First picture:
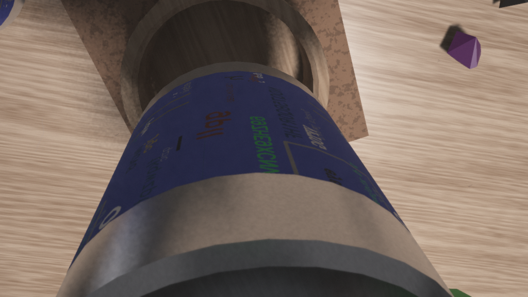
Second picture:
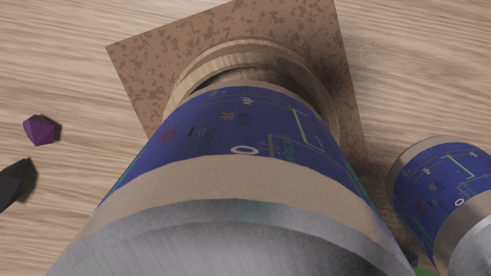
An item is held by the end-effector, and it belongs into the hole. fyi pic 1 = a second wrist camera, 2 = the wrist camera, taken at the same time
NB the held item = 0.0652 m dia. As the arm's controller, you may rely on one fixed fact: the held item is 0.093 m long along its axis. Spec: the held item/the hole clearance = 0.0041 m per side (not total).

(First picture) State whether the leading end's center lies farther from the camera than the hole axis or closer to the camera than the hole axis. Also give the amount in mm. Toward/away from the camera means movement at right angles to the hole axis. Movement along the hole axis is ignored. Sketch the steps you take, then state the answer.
The first picture: leading end at (236, 159), hole at (227, 94)
The second picture: leading end at (244, 168), hole at (250, 143)
Let g be the gap along the axis, d the offset away from the first picture's camera, and s the offset to the right in the first picture
s ≈ 3.7 mm
In the first picture it looks 20.7 mm out along the axis: 0.29 g + 0.96 d - 0.04 s = 20.7
In the second picture it looks 8.7 mm out along the axis: 0.39 g - 0.92 d - 0.1 s = 8.7
Solving: g = 43.5 mm, d = 8.6 mm
Answer: 8.6 mm farther
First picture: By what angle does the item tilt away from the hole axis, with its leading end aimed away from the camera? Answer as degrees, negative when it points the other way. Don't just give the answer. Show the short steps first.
Leading end at (236, 159)
50 mm back along its center line: (246, 270)
If it were straight, that would be at (238, 265)
The difference has a component of 5.4 px farther from the camera
At about 3.68 px/mm, that's 5.4 / 3.68 = 1.5 mm
Its back end leans asin(1.5 / 50) = 2° that way, so its leading end points closer to the camera
Answer: -2
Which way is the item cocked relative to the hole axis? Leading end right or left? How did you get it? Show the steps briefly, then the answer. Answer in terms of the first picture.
Leading end at (236, 159)
50 mm back along its center line: (246, 270)
If it were straight, that would be at (238, 265)
The difference has a component of 8.4 px right
At about 4.75 px/mm, that's 8.4 / 4.75 = 1.8 mm
Its back end leans asin(1.8 / 50) = 2° that way, so its leading end points left
Answer: Left
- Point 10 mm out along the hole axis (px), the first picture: (226, 101)
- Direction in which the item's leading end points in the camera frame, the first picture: [-0.10, -0.45, 0.89]
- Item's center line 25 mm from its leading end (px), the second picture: (242, 203)
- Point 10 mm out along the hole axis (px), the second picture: (250, 152)
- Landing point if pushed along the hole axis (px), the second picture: (243, 126)
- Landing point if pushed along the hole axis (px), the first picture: (235, 113)
